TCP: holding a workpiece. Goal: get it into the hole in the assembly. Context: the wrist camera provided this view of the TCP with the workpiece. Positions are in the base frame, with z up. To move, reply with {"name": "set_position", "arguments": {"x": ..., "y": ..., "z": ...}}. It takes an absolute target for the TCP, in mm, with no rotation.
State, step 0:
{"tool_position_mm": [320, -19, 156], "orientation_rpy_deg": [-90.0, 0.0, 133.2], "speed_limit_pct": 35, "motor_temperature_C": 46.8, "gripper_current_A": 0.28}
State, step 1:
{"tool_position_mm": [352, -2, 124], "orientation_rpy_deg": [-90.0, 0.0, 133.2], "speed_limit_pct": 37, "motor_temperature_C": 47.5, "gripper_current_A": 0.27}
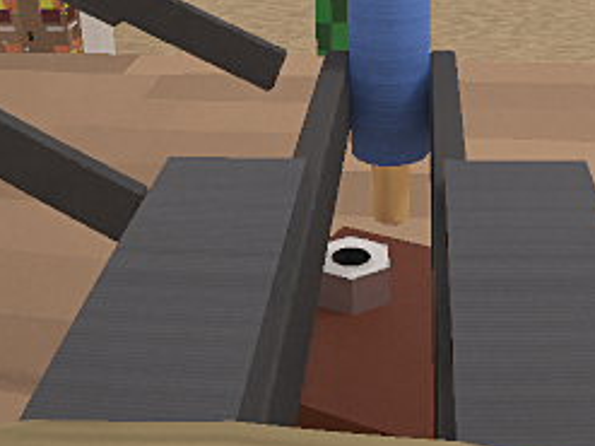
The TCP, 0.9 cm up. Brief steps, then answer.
Now at [352, -2, 124]
Move by [0, 0, 9]
x: 352 + 0 = 352
y: -2 + 0 = -2
z: 124 + 9 = 133
Final answer: {"name": "set_position", "arguments": {"x": 352, "y": -2, "z": 133}}

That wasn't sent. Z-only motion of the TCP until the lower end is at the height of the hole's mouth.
{"name": "set_position", "arguments": {"x": 352, "y": -2, "z": 117}}

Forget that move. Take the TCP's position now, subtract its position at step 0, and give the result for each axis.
[32, 17, -32]

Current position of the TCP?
[352, -2, 124]
